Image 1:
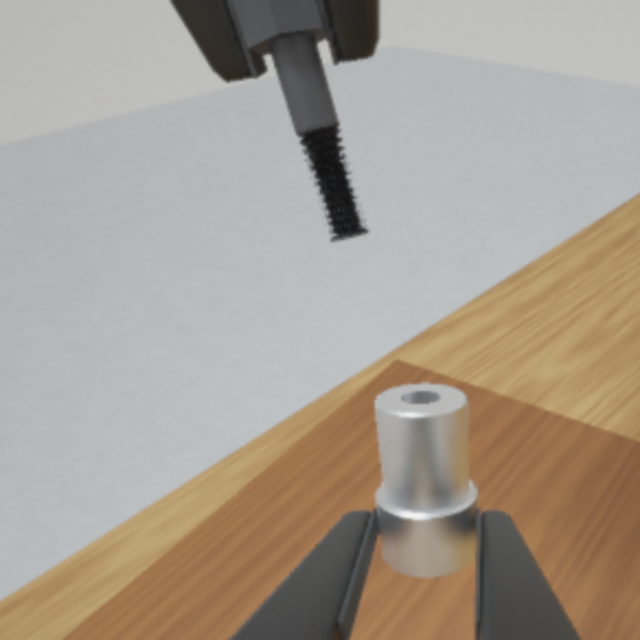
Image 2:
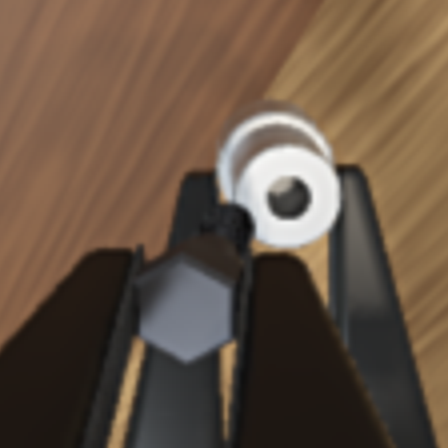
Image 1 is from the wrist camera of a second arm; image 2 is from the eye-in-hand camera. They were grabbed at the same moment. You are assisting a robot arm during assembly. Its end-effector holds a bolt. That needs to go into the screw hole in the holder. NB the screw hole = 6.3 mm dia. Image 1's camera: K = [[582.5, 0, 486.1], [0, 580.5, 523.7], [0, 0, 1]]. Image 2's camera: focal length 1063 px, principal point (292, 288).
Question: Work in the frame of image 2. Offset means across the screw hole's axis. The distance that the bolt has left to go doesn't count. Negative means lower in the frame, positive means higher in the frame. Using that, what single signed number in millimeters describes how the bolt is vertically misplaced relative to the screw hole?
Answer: +2.8 mm

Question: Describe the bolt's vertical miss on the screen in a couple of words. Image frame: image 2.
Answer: Too far up

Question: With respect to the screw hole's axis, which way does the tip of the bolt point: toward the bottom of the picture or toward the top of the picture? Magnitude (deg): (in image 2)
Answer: 0°

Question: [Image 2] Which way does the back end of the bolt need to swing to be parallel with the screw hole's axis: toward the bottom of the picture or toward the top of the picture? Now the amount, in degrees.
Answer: 0°

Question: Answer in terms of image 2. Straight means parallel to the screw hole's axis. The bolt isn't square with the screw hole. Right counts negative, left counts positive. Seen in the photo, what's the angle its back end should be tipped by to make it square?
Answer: -12°

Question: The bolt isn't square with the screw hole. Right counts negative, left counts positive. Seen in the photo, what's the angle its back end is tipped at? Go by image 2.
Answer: 12°
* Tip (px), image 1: (350, 237)
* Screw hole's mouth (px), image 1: (421, 397)
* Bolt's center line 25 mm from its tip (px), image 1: (281, 8)
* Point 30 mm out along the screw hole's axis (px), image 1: (407, 173)
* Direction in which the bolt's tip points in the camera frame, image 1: [0.20, 0.83, 0.51]
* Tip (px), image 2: (230, 225)
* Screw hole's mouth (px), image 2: (288, 198)
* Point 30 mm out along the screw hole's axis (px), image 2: (318, 268)
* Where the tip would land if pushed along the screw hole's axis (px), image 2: (221, 179)
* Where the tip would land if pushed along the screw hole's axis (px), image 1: (367, 391)

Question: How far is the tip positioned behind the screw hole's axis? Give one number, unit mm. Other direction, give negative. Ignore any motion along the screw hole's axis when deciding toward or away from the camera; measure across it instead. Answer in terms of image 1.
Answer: 4.4

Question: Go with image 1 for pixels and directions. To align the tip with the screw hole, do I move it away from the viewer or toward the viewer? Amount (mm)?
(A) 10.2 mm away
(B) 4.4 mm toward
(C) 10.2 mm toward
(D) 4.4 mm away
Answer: B
